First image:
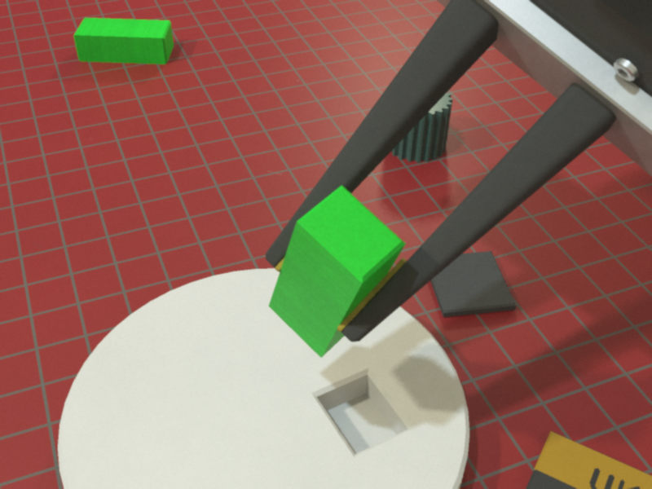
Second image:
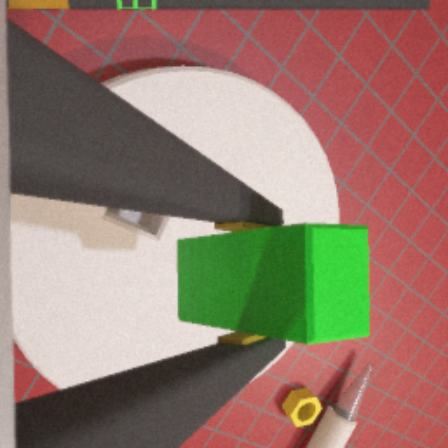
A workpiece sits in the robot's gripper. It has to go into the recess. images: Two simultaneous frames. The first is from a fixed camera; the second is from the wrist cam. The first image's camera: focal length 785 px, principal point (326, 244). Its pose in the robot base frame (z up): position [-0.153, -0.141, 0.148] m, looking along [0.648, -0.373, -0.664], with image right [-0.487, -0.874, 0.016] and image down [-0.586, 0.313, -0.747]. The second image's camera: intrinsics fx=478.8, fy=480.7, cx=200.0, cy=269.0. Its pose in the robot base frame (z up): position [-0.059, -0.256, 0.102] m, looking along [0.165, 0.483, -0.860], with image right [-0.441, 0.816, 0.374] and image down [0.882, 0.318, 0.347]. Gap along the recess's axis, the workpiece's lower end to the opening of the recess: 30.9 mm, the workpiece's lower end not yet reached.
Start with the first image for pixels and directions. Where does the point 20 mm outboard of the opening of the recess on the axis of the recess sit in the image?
(365, 360)
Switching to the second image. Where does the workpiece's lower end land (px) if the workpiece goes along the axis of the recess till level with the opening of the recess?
(160, 238)
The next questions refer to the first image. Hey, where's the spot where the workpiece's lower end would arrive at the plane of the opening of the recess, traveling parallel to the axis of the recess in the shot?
(312, 395)
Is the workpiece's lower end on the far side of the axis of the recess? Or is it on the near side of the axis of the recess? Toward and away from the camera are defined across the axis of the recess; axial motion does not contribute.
far side
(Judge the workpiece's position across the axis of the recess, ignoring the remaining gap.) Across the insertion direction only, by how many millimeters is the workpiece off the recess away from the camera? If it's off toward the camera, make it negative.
+3.9 mm
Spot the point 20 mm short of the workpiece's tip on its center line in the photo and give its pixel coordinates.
(330, 279)
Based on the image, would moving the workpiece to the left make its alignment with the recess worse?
Yes
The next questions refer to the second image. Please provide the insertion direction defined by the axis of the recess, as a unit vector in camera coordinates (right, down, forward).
[-0.37, -0.35, 0.86]
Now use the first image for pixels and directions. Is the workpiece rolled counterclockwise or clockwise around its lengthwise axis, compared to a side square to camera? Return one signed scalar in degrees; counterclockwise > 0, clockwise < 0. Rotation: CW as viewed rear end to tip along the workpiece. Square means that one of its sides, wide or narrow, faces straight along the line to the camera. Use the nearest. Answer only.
-21
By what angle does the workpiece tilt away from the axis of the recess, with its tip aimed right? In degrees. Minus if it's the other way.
-11
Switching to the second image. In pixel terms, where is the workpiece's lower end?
(201, 279)
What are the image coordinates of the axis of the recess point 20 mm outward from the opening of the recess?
(171, 210)
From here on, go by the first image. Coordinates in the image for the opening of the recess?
(361, 410)
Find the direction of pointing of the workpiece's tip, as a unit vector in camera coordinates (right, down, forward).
[-0.20, 0.48, 0.86]
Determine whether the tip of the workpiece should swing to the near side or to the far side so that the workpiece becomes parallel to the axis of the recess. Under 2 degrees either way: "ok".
near side
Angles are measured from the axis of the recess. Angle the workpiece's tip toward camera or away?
toward
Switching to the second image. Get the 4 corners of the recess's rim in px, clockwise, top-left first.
(137, 144), (188, 170), (157, 237), (105, 215)
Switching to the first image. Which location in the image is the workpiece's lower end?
(313, 316)
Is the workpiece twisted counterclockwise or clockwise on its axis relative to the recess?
counterclockwise
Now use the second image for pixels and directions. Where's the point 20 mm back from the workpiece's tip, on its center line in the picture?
(255, 280)
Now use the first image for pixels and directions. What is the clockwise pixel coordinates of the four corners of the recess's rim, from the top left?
(316, 394), (367, 372), (408, 426), (355, 451)
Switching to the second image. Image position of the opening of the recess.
(147, 192)
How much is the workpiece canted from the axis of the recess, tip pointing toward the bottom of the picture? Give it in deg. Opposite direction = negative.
+19
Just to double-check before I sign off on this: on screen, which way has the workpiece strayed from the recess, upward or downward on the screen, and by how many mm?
Downward, 13.4 mm
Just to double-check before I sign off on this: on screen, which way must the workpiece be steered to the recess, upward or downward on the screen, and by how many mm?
Upward, 13.4 mm
